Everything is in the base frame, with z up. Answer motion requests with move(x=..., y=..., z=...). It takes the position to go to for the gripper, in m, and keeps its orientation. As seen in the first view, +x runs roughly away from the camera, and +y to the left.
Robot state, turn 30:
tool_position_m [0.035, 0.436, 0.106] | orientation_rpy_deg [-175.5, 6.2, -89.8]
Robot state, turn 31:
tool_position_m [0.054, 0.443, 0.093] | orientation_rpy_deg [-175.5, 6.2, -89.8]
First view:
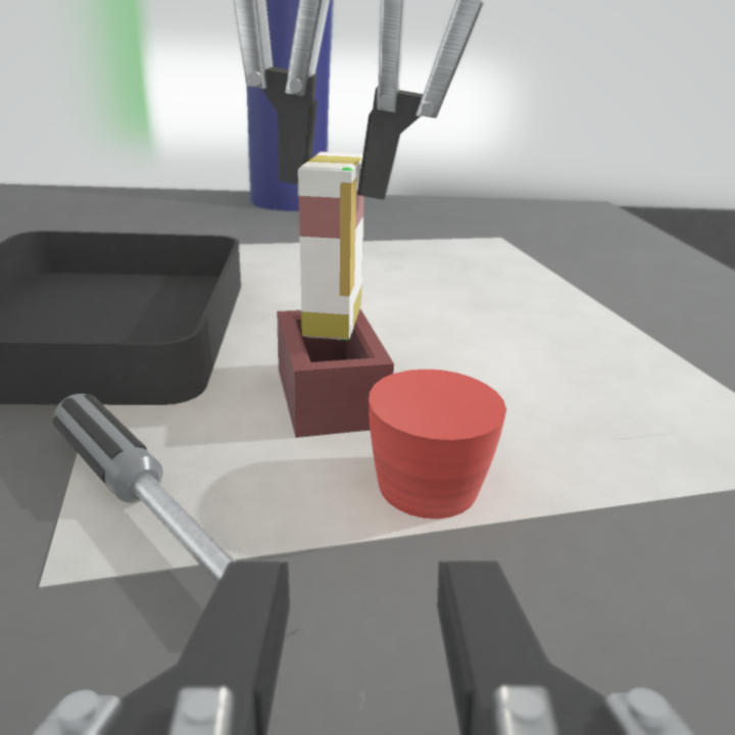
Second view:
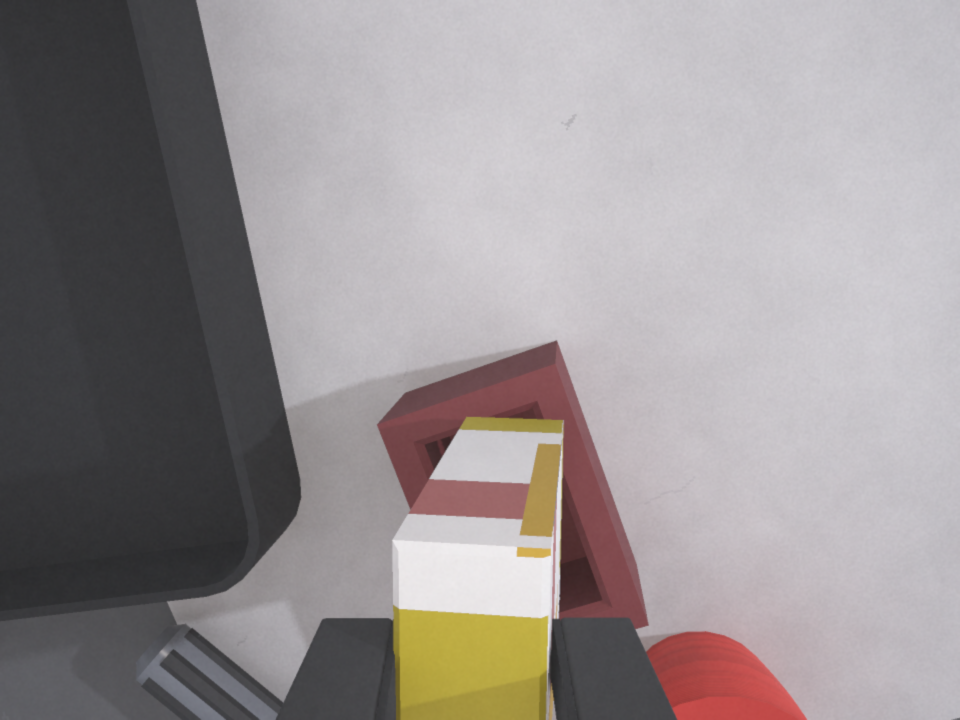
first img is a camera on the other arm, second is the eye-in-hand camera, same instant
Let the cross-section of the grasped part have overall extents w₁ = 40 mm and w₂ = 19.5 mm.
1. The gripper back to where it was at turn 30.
move(x=0.035, y=0.436, z=0.106)
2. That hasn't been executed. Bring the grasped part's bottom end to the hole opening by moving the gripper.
move(x=0.049, y=0.443, z=0.088)
